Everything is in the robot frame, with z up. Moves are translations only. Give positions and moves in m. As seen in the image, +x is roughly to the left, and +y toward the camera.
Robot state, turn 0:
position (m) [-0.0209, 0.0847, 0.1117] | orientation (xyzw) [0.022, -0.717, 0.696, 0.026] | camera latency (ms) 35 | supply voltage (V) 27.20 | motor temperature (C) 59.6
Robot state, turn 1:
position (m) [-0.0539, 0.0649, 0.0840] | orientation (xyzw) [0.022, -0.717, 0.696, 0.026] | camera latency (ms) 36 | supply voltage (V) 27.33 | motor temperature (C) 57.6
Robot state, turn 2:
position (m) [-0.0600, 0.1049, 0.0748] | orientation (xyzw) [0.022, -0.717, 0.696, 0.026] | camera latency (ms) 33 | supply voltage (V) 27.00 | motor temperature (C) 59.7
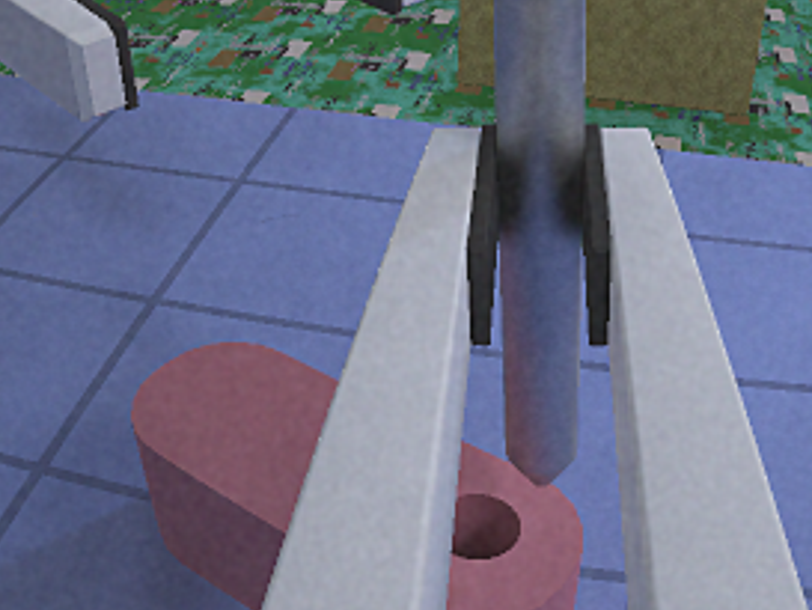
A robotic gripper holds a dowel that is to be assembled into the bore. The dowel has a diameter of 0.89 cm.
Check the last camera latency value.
33 ms

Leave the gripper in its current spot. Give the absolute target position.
[-0.0600, 0.1049, 0.0748]

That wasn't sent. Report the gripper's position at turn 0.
[-0.0209, 0.0847, 0.1117]
